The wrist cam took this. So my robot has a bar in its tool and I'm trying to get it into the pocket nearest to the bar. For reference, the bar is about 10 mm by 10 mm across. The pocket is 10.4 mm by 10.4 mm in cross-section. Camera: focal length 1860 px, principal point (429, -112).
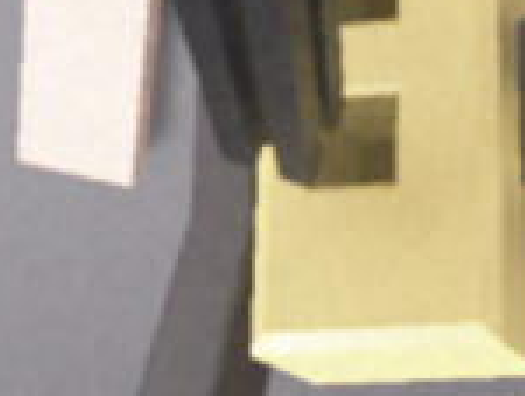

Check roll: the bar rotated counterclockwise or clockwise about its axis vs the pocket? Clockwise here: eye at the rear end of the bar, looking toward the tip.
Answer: Clockwise
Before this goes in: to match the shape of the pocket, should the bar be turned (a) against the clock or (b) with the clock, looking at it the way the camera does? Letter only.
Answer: a
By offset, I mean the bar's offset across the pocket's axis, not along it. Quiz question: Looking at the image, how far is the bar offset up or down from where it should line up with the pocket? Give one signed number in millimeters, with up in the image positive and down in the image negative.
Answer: -2.3 mm
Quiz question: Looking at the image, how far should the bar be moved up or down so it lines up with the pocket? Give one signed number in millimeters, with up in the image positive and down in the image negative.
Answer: +2.3 mm
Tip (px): (284, 130)
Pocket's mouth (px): (351, 138)
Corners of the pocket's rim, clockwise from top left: (308, 96), (396, 89), (395, 181), (305, 187)
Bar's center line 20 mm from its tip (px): (274, 75)
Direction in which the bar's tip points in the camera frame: [-0.02, 0.38, 0.92]
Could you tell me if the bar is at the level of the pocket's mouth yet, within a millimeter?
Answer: No
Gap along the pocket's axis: 12.7 mm
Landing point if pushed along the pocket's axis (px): (323, 160)
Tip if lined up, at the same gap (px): (313, 107)
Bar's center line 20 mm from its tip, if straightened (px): (213, 75)
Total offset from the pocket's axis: 3.9 mm
